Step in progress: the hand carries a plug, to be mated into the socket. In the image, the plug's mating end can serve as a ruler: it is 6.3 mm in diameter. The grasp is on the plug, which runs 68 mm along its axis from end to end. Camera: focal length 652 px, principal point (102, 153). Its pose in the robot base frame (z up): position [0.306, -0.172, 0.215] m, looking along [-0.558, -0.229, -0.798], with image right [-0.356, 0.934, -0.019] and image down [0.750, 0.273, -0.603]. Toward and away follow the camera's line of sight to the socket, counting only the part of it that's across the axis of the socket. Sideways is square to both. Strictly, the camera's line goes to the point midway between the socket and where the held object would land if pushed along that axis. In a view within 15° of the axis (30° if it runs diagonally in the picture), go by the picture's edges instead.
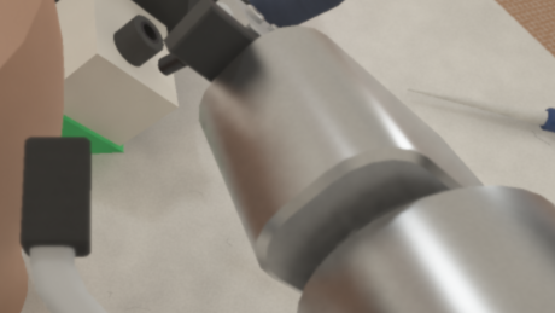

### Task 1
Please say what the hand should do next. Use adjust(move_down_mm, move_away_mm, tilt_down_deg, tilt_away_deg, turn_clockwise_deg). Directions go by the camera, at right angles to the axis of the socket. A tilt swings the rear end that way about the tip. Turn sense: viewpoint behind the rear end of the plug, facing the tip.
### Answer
adjust(-12.5, 23.1, -7, 12, 0)
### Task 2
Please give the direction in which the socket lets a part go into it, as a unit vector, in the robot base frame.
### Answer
[0.28, -0.65, -0.71]
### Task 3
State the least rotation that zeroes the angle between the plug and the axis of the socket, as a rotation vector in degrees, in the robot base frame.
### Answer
[2, -10, 10]
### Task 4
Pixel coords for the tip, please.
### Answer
(162, 67)
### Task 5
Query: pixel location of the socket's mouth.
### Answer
(149, 32)
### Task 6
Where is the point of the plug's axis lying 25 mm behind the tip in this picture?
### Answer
(221, 38)
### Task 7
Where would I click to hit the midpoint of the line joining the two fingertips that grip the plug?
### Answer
(247, 15)
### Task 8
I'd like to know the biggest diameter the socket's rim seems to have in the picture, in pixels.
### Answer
19
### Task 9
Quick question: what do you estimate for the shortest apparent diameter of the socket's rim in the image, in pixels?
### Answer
8
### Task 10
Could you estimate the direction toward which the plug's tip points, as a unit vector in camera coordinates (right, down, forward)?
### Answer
[-0.66, 0.27, 0.70]
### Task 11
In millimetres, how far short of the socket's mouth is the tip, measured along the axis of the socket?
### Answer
6.5 mm
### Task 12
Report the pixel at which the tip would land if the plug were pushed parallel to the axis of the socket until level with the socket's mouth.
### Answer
(148, 78)
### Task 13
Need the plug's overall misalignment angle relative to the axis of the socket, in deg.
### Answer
14
